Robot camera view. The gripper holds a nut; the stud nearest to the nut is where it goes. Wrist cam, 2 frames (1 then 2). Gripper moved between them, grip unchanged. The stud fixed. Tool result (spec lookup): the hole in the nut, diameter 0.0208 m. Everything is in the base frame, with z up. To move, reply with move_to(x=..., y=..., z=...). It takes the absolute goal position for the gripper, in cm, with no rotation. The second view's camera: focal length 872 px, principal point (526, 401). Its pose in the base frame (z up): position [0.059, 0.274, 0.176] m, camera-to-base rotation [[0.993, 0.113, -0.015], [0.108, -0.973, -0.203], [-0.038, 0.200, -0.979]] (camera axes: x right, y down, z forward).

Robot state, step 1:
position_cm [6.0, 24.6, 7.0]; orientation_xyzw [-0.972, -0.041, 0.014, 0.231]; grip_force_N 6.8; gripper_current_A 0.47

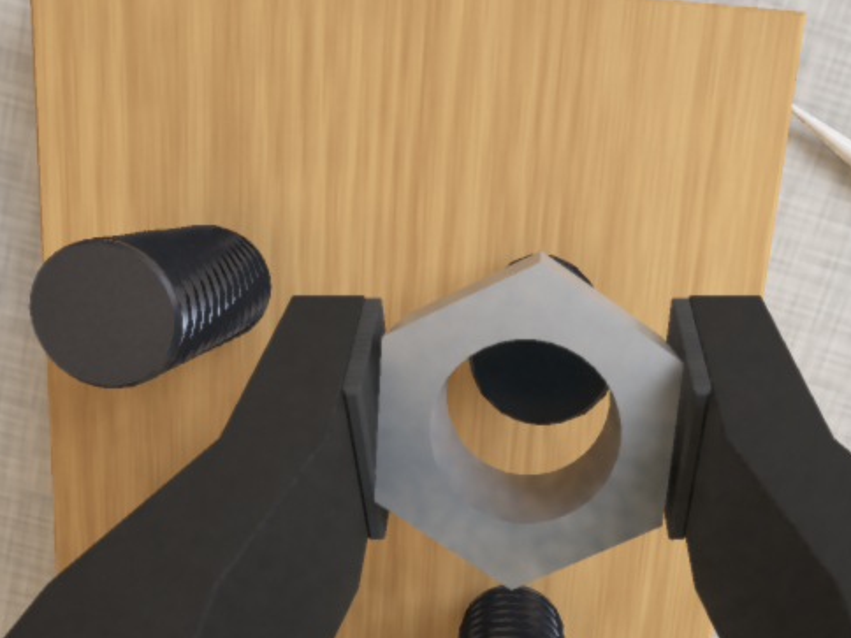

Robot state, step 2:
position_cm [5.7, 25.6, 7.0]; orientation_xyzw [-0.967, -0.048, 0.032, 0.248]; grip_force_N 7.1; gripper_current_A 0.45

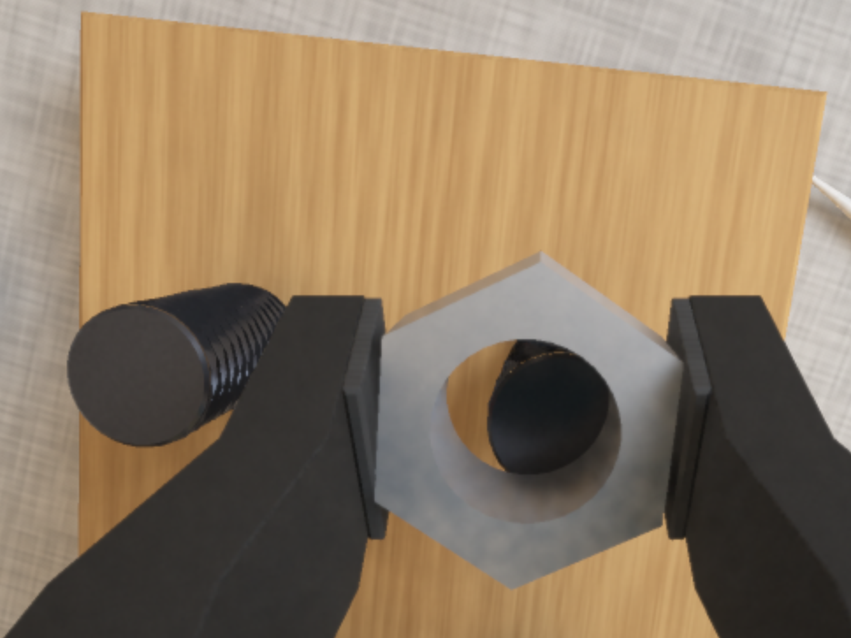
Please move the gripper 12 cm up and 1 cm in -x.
move_to(x=4.7, y=25.6, z=19.0)
